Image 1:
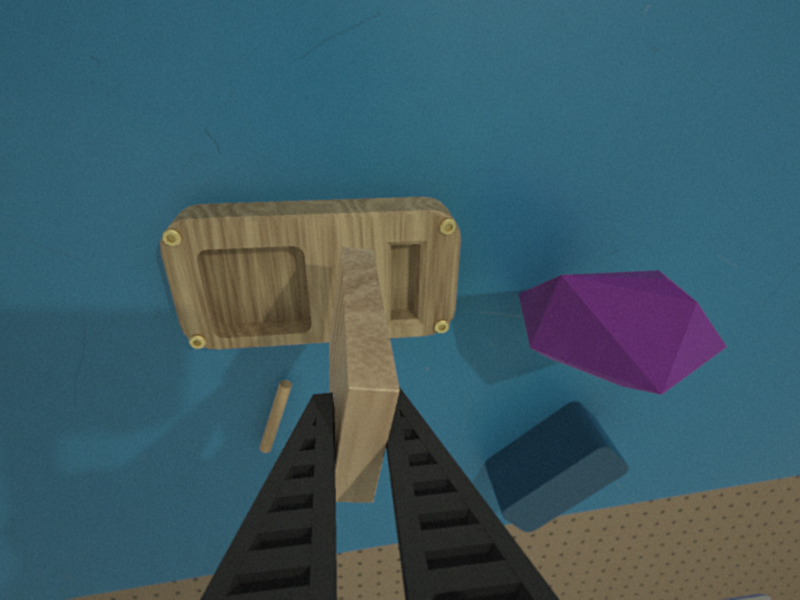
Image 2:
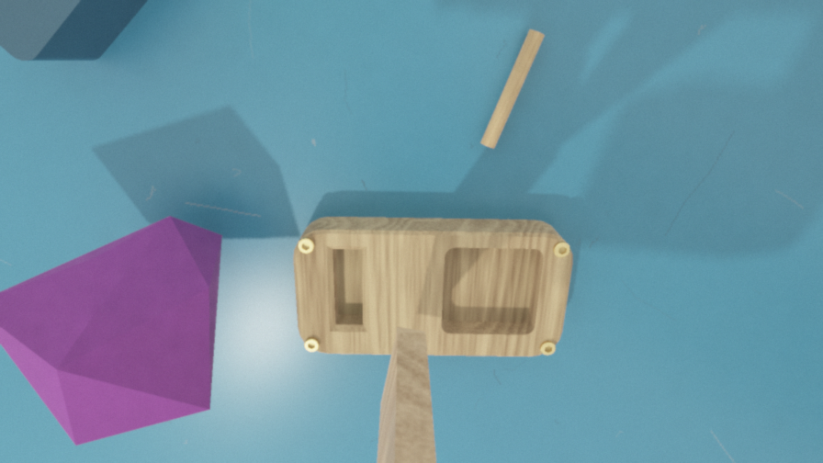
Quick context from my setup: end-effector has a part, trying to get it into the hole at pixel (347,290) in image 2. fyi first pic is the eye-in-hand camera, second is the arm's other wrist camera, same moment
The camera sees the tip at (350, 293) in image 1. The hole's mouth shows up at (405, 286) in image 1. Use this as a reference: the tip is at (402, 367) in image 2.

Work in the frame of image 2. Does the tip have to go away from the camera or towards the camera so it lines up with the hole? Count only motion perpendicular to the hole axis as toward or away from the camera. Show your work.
Image 2: tip at (402, 367), hole at (347, 290)
Image 1: tip at (350, 293), hole at (405, 286)
Let g be the gap along the axis, d the offset away from image 2's camera, and s the offset to the right in image 2
s ≈ 22.0 mm
In image 2 it looks 20.5 mm out along the axis: 0.47 g + 0.87 d - 0.12 s = 20.5
In image 1 it looks -2.5 mm out along the axis: 0.5 g - 0.81 d - 0.31 s = -2.5
Solving: g = 27.6 mm, d = 11.7 mm
So: towards

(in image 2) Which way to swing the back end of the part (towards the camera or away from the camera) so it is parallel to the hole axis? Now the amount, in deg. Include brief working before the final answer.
If it were straight, the part would be seen about 37° from end-on
It's seen about 37° from end-on
Its back end leans 37 - 37 = 0°
So: 0 deg

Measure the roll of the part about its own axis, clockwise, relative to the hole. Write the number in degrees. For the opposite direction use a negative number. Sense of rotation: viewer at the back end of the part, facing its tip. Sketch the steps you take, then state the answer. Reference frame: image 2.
Across its tip, its midline runs from (388, 365) to (416, 370)
Matched to the hole, that would run from (388, 367) to (416, 368)
So it's rolled about 10° clockwise
So: +10

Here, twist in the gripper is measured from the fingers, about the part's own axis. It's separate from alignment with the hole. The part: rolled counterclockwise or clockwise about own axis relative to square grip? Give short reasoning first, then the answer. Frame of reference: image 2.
Across its tip, its midline runs from (388, 365) to (416, 370)
Square in the fingers, that would run from (388, 367) to (416, 367)
So it's rolled about 11° clockwise
So: clockwise
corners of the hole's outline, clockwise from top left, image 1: (391, 247), (421, 246), (418, 321), (391, 323)
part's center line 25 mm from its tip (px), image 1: (353, 341)
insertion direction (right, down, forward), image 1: [-0.12, -0.49, 0.86]
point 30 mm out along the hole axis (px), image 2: (337, 335)
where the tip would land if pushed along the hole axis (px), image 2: (402, 323)
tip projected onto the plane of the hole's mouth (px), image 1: (347, 255)
